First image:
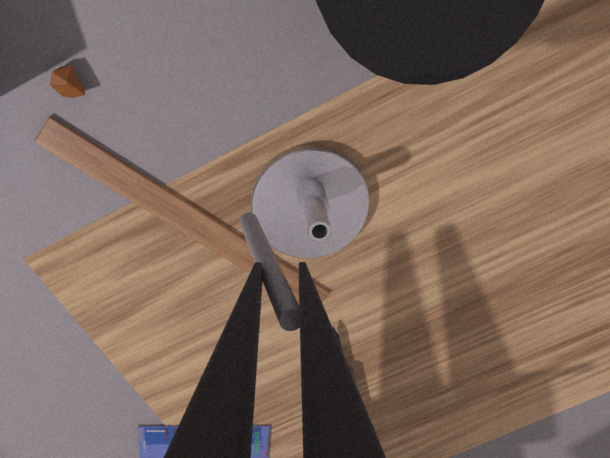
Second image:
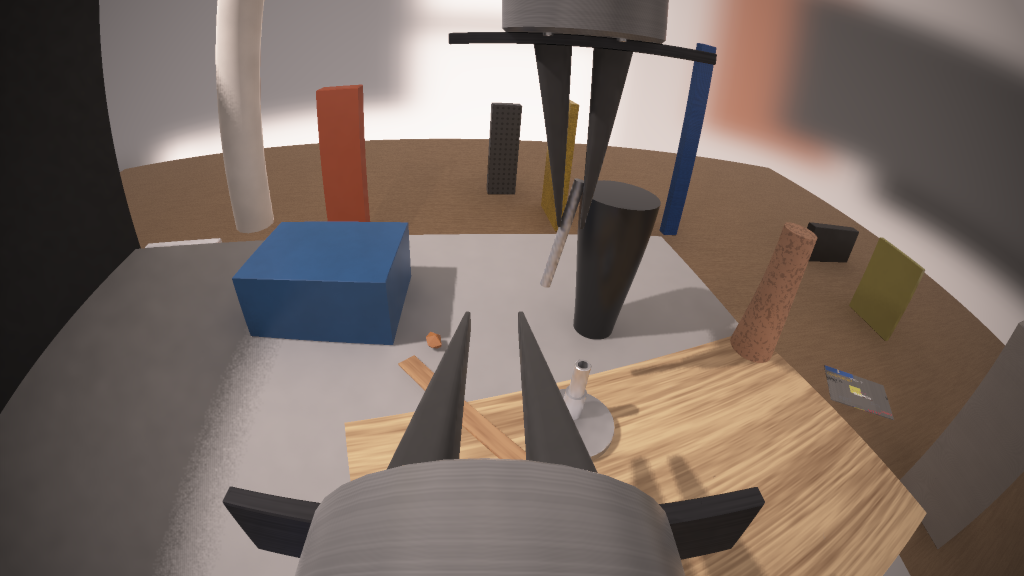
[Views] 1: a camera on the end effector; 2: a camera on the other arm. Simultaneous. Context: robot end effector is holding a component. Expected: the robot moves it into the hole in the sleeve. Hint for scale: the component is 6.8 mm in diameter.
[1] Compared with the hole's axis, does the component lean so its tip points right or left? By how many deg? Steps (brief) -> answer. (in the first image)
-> Tip at (248, 220)
50 mm back along its center line: (276, 284)
If it were straight, that would be at (247, 294)
The difference has a component of 30.0 px right
At about 3.42 px/mm, that's 30.0 / 3.42 = 8.8 mm
Its rear end leans asin(8.8 / 50) = 10° that way, so its tip points left
Answer: 10° left

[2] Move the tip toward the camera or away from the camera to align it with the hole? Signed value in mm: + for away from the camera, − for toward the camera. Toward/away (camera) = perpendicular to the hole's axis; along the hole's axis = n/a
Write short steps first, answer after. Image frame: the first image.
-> The first image: tip at (248, 220), hole at (319, 231)
The second image: tip at (545, 284), hole at (583, 364)
Let g be the gap along the axis, d the offset away from the first image's camera, and s the offset to the right in the first image
s ≈ -28.3 mm
In the first image it looks -9.7 mm out along the axis: 0.46 g + 0.88 d + 0.1 s = -9.7
In the second image it looks 43.1 mm out along the axis: 0.74 g - 0.64 d + 0.18 s = 43.1
Solving: g = 40.2 mm, d = -28.8 mm
Answer: 28.8

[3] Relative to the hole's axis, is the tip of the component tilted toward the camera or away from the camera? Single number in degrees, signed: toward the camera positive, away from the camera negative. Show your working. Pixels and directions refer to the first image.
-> If it were straight, the component would be seen about 25° from end-on
It's seen about 24° from end-on
Its rear end leans 25 - 24 = 1° toward the camera, so its tip points away from the camera
Answer: -1

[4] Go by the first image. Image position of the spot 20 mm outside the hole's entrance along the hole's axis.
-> (324, 252)

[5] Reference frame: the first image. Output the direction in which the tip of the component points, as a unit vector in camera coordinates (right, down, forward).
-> [-0.25, -0.38, 0.89]

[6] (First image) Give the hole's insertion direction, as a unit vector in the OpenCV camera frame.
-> [-0.08, -0.44, 0.89]

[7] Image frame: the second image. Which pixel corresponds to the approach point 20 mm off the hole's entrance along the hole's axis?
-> (589, 341)

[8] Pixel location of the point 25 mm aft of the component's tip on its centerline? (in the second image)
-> (556, 250)

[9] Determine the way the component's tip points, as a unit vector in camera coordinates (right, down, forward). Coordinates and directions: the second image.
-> [-0.25, 0.83, 0.51]

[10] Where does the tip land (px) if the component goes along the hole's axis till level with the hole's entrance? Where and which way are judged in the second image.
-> (538, 334)

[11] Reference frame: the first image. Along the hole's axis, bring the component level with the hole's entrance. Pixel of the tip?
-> (248, 180)
